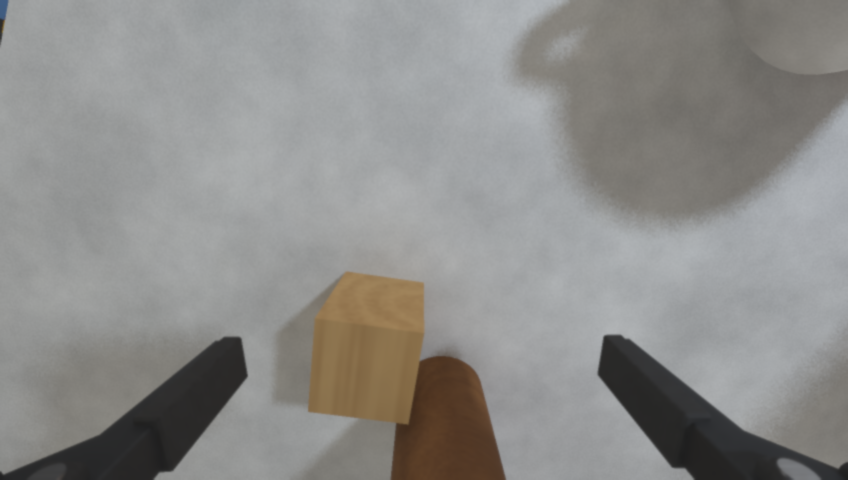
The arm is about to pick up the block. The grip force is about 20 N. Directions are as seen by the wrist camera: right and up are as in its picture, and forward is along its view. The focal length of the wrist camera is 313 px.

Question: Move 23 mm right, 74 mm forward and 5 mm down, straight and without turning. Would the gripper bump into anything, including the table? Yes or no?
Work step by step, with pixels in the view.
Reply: Path of the gripper's tip: (423, 355) to (468, 312)
Height above the table: 62 mm to -8 mm
After 37 mm, a finger hits the block at (324, 344).
Answer: Yes

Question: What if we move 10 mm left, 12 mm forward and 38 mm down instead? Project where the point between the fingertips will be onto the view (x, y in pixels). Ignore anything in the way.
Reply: (394, 457)
